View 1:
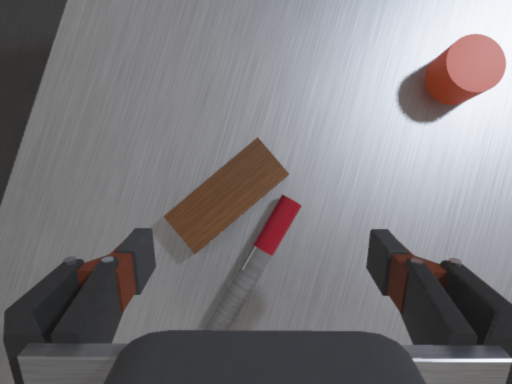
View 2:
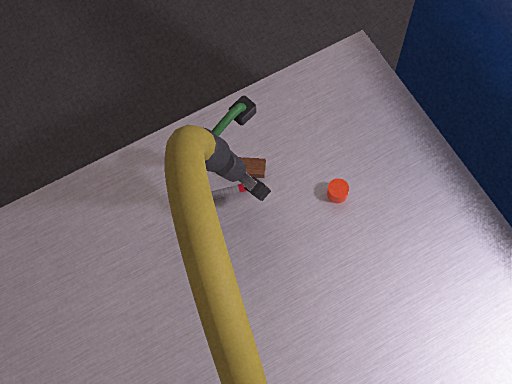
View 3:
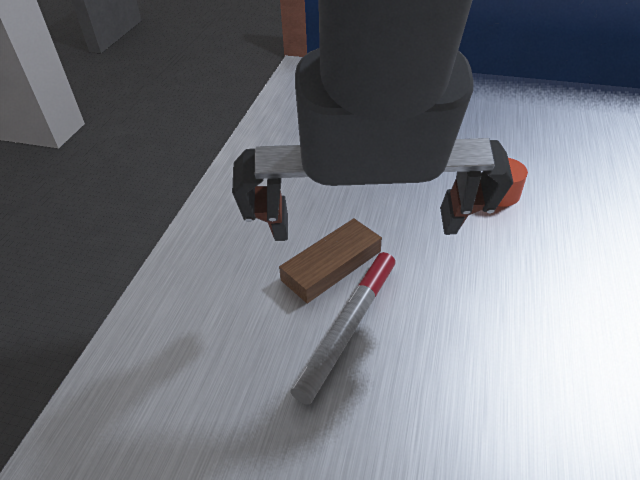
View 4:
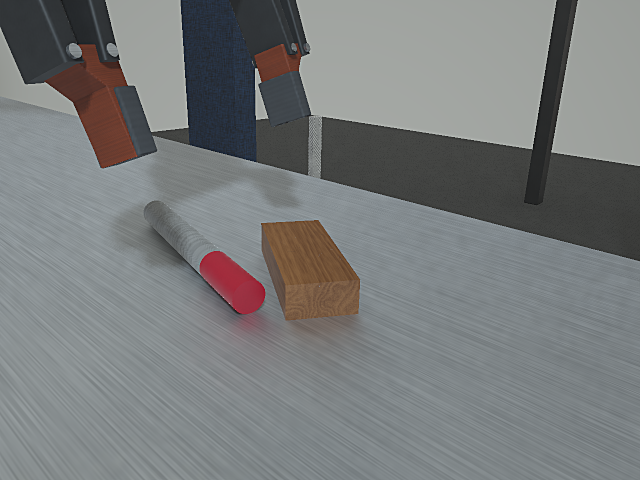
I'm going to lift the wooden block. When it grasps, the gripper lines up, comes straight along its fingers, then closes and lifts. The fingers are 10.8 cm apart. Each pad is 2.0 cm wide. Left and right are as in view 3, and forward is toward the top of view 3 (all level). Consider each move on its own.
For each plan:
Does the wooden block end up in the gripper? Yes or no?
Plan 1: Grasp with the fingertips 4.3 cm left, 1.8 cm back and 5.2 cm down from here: No
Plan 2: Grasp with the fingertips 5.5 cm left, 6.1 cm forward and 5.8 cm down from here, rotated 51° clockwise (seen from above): No
